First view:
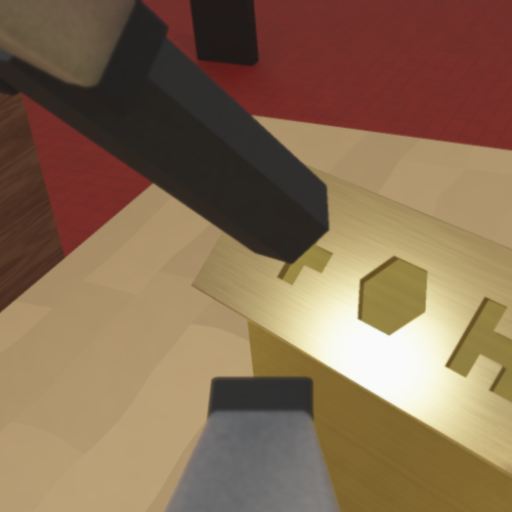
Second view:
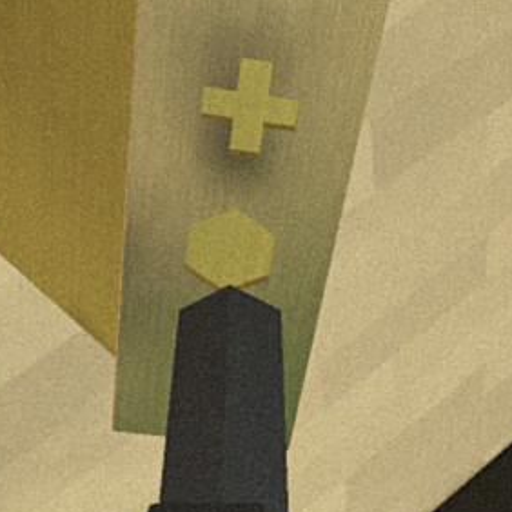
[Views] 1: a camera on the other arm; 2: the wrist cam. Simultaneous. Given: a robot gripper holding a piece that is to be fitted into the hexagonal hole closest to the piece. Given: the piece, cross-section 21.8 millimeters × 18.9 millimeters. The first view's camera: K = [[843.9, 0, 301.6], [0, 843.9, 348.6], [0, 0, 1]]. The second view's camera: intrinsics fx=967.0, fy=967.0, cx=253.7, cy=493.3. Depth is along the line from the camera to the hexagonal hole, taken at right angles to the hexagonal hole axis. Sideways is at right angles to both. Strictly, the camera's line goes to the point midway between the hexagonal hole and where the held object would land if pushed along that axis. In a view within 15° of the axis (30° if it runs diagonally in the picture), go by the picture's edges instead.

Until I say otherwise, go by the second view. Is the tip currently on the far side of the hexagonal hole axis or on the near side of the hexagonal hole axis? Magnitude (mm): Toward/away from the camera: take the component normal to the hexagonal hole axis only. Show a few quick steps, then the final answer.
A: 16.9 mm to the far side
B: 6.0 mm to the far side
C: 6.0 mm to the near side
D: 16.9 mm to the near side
The second view: tip at (230, 335), hexagonal hole at (229, 253)
The first view: tip at (290, 219), hexagonal hole at (391, 295)
Let g be the gap along the axis, d the offset away from the second view's camera, and s the offset to the right in the second view
s ≈ 0.7 mm
In the second view it looks 14.9 mm out along the axis: 0.48 g + 0.87 d = 14.9
In the first view it looks 27.6 mm out along the axis: 0.54 g - 0.81 d + 0.24 s = 27.6
Solving: g = 41.9 mm, d = -6.0 mm
Answer: C
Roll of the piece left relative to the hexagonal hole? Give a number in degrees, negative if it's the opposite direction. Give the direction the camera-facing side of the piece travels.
8
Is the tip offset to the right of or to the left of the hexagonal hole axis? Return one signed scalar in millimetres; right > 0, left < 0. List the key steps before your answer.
Tip at (230, 335), hexagonal hole at (229, 253)
Gap along the axis ≈ 41.9 mm
Pushed straight in, it lands at (234, 228)
Its miss has a component of 3.2 px right
Scale that way ≈ 4.51 px/mm
Offset = 3.2 / 4.51 = 0.7 mm
Answer: 0.7
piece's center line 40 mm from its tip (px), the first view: (176, 128)
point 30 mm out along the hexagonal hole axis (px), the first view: (336, 250)
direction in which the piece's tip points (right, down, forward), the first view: [0.50, 0.28, 0.82]
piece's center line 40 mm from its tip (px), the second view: (226, 477)
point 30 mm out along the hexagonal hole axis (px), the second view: (227, 328)
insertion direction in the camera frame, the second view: [0.00, -0.68, 0.73]
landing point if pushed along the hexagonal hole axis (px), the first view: (373, 285)
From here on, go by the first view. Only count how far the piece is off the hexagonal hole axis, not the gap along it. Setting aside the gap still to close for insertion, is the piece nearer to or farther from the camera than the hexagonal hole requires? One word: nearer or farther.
farther
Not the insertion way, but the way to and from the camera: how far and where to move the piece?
6.2 mm closer to the camera
